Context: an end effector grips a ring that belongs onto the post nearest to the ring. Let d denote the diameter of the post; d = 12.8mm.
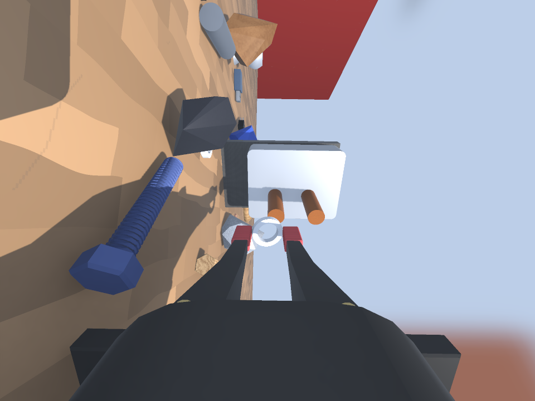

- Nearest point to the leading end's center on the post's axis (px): (277, 235)
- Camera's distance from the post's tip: 16.7 cm
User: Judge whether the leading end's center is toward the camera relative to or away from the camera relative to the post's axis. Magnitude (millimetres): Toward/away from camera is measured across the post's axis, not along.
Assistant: Toward, 4.0 mm
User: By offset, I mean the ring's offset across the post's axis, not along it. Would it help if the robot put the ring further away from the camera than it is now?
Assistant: Yes
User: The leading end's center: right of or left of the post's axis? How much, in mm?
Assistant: Left, 6.6 mm
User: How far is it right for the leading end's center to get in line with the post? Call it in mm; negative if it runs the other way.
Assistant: 6.6
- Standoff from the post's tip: 24.3 mm
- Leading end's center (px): (266, 229)
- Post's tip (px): (276, 216)
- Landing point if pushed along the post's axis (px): (267, 212)
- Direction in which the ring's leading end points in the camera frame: [-0.21, -0.36, 0.91]
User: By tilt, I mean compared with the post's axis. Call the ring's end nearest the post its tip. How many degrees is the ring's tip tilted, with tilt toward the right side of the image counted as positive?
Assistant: -12°
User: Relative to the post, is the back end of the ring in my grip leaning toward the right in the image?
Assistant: Yes
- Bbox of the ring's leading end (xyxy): [251, 216, 281, 242]
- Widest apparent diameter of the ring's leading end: 30 px
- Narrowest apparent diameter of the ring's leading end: 26 px
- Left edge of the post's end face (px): (267, 216)
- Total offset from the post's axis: 7.7 mm
